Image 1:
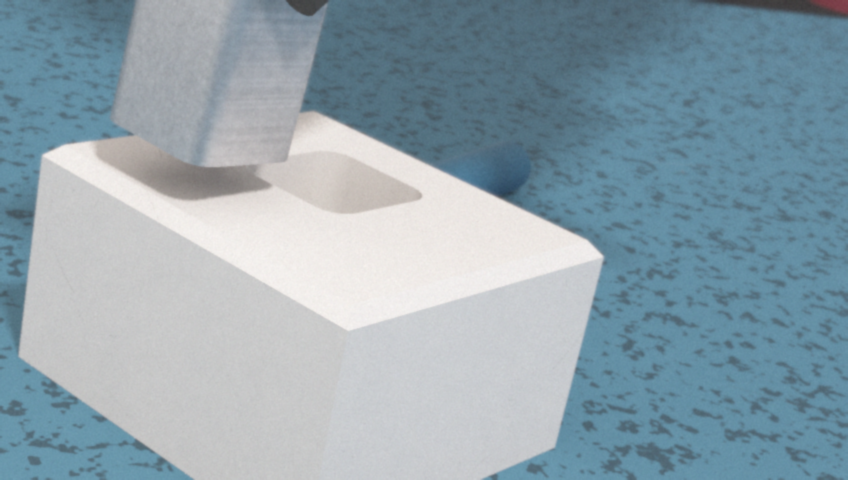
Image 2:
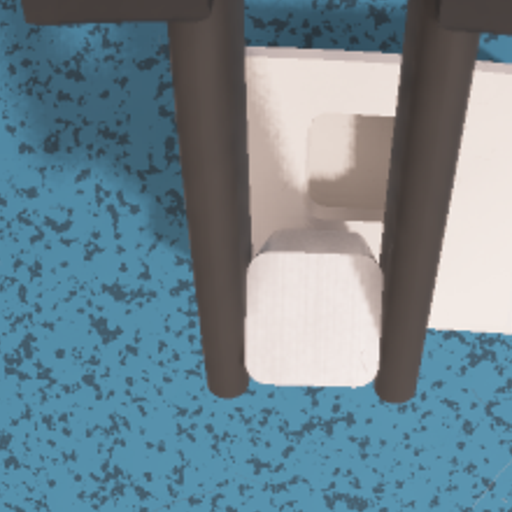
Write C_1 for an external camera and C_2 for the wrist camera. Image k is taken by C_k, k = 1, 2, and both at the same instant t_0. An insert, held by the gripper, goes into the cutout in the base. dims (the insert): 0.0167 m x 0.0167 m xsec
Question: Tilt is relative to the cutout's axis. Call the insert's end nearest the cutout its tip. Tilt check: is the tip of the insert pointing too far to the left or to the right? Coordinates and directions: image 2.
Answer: left

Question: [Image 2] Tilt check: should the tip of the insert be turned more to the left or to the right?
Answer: right

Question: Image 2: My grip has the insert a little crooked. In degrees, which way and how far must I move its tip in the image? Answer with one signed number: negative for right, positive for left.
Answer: -2°

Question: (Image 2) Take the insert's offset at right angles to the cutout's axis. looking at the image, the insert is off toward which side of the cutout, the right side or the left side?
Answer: the left side

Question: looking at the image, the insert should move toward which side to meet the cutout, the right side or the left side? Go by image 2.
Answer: the right side

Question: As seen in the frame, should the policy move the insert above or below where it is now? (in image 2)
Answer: Above

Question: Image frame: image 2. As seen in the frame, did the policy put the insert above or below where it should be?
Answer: Below

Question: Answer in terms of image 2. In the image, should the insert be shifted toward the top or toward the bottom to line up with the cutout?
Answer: Toward the top

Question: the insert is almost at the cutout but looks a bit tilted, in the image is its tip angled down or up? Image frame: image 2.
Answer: its tip is angled down.

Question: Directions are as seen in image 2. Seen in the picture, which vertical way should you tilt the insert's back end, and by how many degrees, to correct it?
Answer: Down, 5°

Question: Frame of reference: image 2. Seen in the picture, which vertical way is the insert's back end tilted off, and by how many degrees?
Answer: Up, 5°
